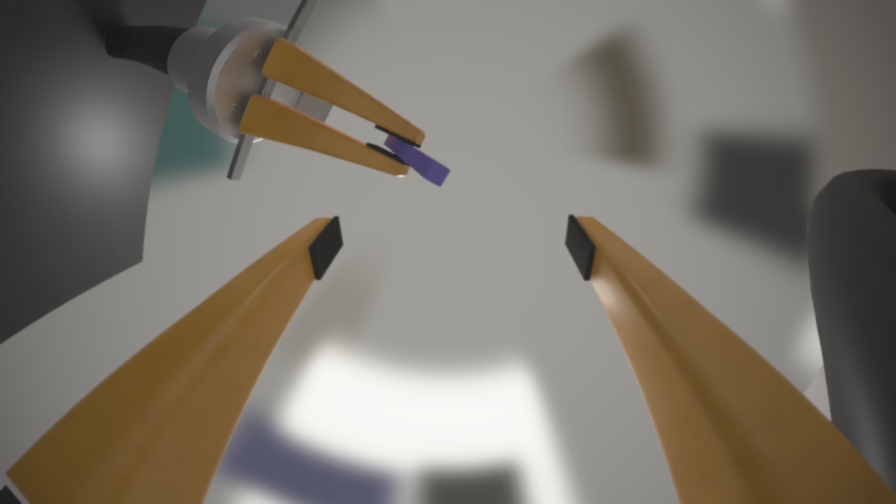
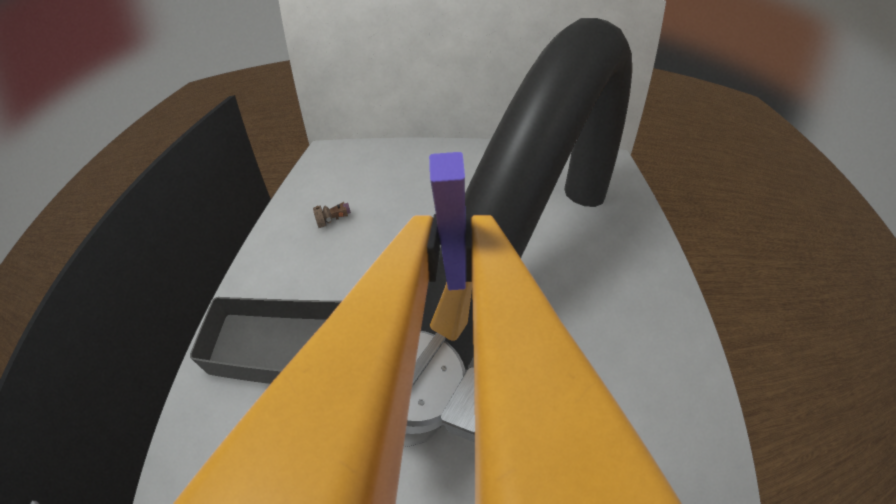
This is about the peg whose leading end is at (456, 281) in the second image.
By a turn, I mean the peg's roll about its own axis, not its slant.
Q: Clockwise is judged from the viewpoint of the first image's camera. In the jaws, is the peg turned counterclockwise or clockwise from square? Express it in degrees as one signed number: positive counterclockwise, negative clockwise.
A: -4
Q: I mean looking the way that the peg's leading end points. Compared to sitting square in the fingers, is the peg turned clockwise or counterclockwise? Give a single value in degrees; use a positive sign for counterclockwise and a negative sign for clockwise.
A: 4
